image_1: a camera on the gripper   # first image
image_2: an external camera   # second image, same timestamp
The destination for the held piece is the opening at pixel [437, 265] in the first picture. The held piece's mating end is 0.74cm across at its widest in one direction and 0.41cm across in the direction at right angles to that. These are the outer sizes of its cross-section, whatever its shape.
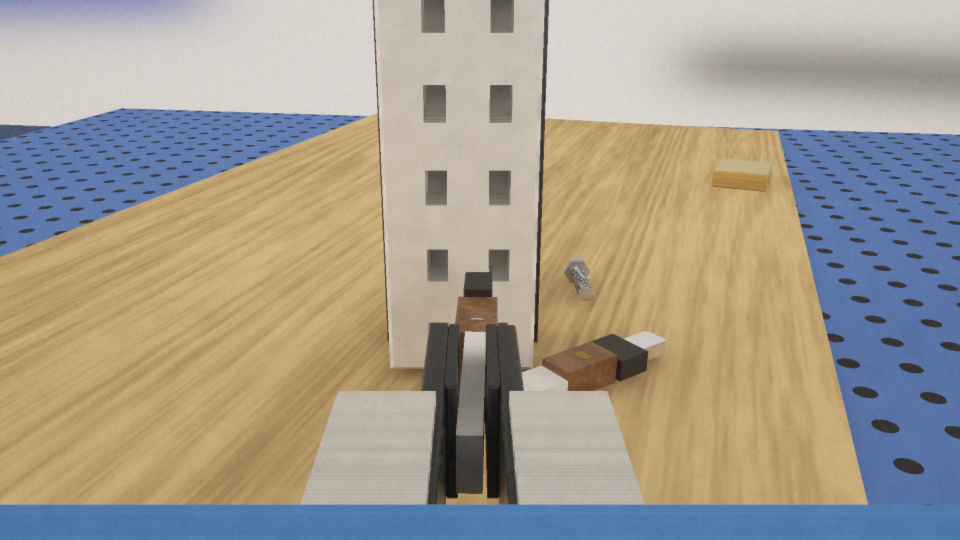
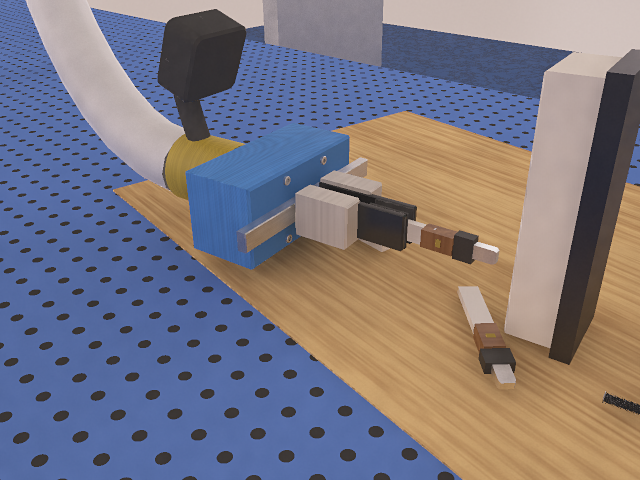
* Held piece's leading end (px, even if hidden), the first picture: (480, 280)
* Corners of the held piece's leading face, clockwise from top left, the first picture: (473, 268), (487, 269), (487, 292), (473, 292)
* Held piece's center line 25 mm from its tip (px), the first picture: (477, 326)
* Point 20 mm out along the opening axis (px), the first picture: (433, 297)
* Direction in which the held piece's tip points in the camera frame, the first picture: [0.03, -0.37, 0.93]
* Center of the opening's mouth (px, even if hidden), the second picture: (529, 255)
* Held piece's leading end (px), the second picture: (497, 257)
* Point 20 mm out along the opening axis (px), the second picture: (488, 244)
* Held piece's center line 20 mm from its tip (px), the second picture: (457, 245)
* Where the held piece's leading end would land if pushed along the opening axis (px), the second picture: (521, 263)
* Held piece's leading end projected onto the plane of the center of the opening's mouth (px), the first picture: (479, 263)
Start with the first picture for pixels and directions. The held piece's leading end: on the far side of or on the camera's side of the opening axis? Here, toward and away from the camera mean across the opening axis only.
Camera's side
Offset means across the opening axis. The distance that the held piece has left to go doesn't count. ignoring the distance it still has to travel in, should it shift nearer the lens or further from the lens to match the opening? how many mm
further from the lens, 1 mm
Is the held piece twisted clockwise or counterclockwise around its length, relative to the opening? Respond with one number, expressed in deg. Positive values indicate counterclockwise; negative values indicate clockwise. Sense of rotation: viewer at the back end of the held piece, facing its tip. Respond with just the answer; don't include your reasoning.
0
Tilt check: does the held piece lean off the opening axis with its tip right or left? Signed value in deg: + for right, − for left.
+2
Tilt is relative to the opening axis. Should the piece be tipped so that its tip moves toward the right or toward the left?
Its tip should move toward the left.
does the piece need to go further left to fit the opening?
yes
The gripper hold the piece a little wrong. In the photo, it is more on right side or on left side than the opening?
Right side
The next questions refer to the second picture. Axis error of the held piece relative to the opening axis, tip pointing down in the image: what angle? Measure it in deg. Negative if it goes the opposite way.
+1
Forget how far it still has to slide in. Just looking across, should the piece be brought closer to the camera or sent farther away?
farther away
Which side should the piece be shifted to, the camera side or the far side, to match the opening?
The far side, 9 mm.
